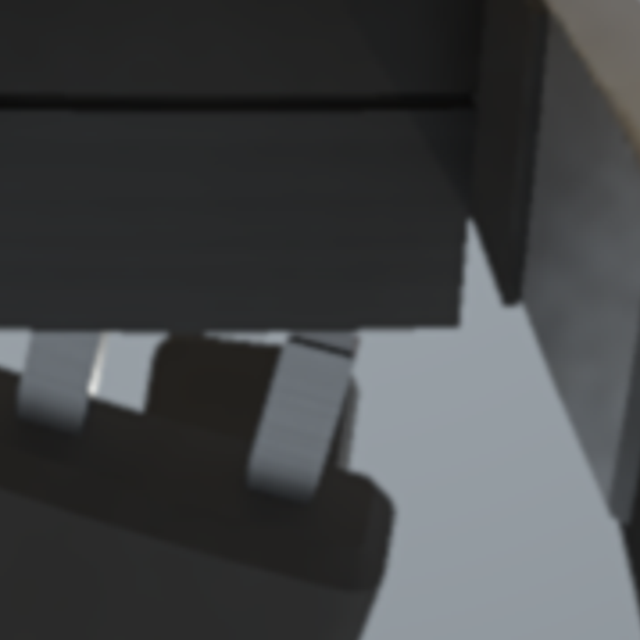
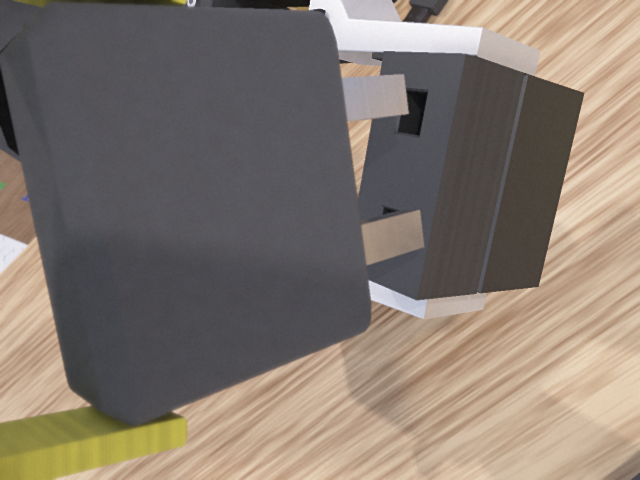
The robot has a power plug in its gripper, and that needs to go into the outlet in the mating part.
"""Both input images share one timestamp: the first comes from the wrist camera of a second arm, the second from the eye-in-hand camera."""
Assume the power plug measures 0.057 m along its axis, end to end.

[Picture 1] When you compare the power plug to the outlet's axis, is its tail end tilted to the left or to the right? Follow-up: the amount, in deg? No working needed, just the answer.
12 deg left
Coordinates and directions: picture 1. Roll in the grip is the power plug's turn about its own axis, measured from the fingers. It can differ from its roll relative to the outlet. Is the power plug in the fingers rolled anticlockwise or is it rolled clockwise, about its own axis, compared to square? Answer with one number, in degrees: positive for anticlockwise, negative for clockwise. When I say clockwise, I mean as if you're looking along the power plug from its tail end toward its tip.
-1
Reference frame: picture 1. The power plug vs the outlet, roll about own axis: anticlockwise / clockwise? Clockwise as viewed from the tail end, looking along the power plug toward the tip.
anticlockwise
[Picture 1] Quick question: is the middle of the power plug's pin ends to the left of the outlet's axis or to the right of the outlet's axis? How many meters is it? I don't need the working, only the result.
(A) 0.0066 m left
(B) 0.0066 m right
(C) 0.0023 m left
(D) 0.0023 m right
D
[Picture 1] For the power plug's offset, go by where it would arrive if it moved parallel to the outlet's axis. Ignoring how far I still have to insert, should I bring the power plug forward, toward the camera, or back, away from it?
I should bring it forward.
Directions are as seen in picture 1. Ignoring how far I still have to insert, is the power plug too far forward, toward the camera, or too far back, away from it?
It's too far back.
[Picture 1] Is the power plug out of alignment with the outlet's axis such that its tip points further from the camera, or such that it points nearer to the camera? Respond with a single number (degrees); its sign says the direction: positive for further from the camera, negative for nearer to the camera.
0
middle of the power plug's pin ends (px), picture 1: x=204, y=301
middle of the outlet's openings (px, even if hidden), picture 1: x=176, y=272
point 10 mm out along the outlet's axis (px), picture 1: x=176, y=373
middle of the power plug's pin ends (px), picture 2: x=407, y=162
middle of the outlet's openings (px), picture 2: x=399, y=172
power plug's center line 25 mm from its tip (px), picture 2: x=287, y=185
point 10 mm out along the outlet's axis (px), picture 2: x=361, y=168
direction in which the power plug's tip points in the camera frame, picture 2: [0.77, -0.20, 0.61]
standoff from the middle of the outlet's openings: 0.0073 m
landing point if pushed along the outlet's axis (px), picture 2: x=434, y=166
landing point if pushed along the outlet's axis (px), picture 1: x=204, y=229
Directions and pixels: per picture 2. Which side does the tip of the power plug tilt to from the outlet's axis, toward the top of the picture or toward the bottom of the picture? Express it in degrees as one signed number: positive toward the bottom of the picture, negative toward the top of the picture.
-12
